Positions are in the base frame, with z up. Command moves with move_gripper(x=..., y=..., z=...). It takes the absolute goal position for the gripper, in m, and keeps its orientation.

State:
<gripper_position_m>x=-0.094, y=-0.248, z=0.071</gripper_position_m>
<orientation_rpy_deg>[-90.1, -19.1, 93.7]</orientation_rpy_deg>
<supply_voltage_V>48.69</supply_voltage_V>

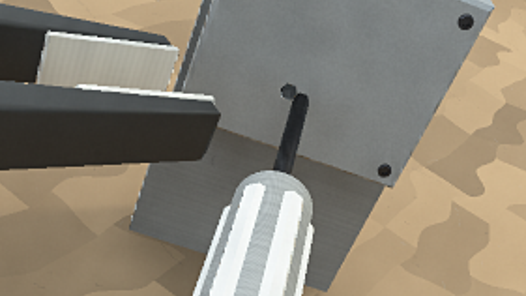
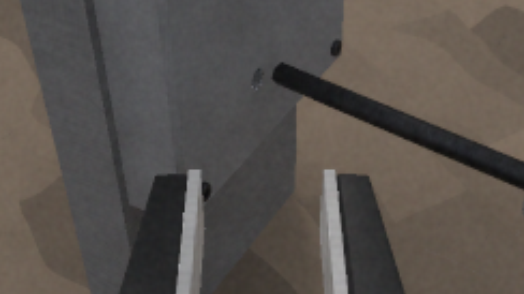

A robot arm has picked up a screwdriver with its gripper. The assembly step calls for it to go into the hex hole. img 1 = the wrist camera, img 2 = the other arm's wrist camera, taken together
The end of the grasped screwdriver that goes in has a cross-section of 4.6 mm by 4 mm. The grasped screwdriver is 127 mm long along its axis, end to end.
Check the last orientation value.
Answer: [-90.1, -19.1, 93.7]
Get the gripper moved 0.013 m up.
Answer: move_gripper(x=-0.094, y=-0.248, z=0.084)
